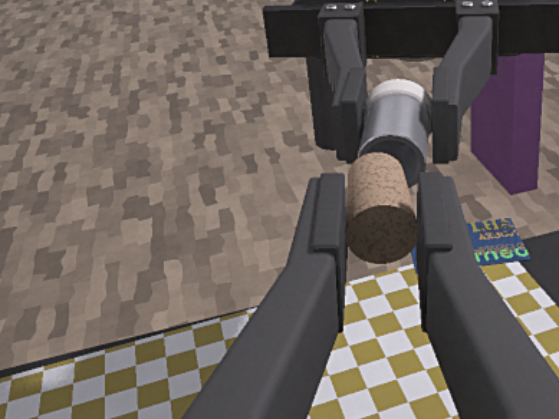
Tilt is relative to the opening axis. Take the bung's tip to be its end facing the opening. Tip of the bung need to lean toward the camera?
Yes
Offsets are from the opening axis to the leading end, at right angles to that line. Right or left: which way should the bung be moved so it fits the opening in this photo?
right
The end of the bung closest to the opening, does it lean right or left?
It leans left.
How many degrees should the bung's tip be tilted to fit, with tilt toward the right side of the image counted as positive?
9°
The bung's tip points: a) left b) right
a
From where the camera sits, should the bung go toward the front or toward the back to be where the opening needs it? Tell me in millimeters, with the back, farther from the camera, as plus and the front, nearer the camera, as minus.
+11.7 mm
